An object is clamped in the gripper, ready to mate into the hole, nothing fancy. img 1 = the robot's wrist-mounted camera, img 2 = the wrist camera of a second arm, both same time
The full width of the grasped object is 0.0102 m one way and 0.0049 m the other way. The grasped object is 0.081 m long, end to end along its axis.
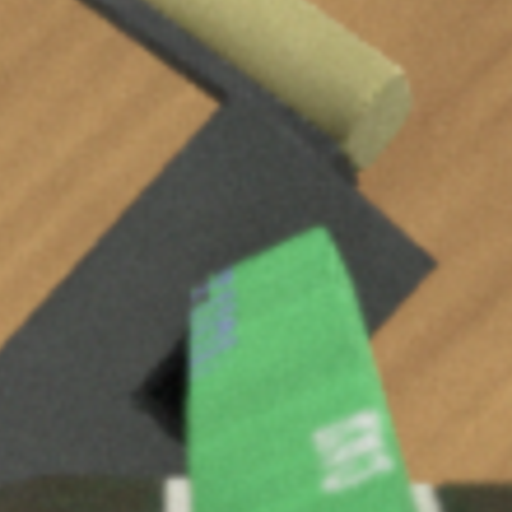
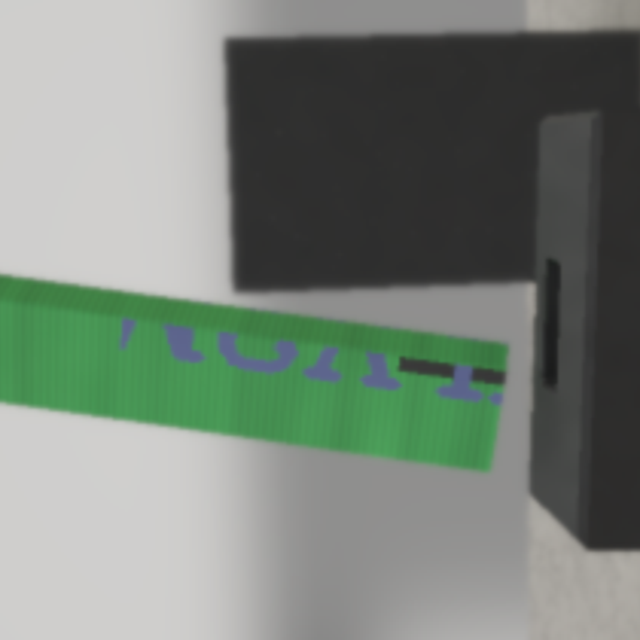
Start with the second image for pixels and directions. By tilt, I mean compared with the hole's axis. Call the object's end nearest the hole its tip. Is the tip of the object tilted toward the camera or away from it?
toward

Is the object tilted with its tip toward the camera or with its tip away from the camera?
It's tilted 9° with its tip toward the camera.

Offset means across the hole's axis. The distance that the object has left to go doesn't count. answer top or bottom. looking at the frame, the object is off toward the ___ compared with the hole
bottom

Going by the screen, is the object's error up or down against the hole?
The error is down on the screen.

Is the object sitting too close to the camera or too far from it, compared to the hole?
Too far

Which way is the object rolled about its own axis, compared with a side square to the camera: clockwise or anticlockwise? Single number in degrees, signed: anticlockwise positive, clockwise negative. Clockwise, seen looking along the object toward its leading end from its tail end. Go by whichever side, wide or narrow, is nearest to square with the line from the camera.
-30

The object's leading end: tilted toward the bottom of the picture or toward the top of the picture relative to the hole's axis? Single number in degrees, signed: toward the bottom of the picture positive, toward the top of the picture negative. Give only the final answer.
+7

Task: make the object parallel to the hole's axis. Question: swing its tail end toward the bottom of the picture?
Yes

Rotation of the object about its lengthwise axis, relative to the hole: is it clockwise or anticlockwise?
Clockwise
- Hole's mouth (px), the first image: (207, 366)
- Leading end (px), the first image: (270, 289)
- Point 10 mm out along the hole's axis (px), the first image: (200, 366)
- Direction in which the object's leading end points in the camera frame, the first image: [0.00, -0.12, 0.99]
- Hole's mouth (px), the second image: (550, 324)
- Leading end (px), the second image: (499, 408)
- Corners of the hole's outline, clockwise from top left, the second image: (545, 258), (560, 263), (556, 392), (541, 383)
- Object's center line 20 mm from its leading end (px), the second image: (258, 374)
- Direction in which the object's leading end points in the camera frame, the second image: [0.99, 0.14, -0.05]
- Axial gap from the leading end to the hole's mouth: 4.1 mm
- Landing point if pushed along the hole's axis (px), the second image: (548, 408)
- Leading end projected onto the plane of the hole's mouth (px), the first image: (272, 290)
